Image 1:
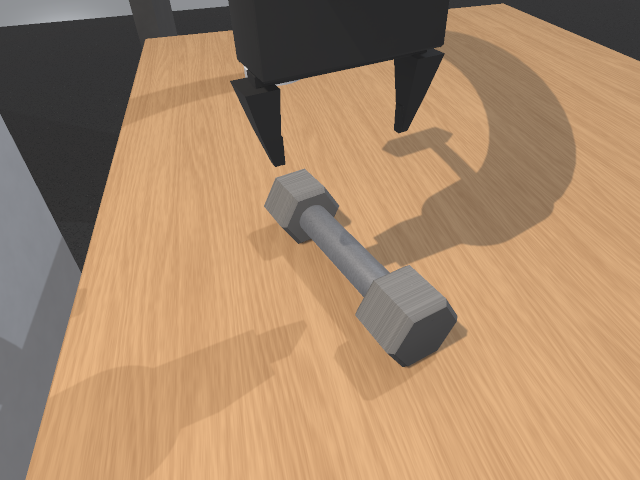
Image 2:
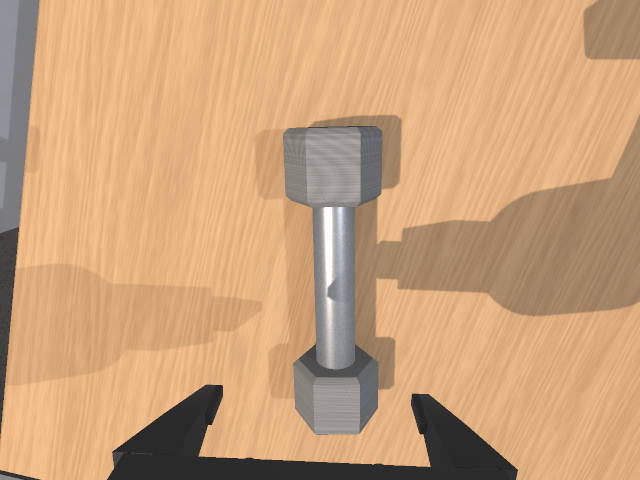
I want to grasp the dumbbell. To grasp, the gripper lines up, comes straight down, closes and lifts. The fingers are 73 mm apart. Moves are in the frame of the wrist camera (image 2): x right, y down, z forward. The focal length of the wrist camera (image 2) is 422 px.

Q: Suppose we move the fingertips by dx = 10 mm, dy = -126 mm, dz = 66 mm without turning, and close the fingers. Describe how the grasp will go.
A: A finger catches its edge, and pushes it aside.

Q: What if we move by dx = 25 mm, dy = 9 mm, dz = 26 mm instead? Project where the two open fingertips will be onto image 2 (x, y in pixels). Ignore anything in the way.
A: (291, 388) and (453, 395)

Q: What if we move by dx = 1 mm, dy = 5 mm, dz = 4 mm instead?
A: (227, 400) and (410, 408)

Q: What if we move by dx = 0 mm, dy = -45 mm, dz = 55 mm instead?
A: (247, 266) and (388, 272)

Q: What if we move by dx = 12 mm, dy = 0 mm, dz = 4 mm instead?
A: (256, 386) and (440, 394)

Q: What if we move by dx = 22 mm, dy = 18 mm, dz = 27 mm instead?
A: (285, 408) and (446, 416)

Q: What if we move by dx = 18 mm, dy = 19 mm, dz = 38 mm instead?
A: (279, 400) and (431, 407)

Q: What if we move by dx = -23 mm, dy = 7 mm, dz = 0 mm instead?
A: (163, 407) and (350, 415)

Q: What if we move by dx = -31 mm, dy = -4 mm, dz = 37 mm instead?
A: (175, 354) and (328, 360)
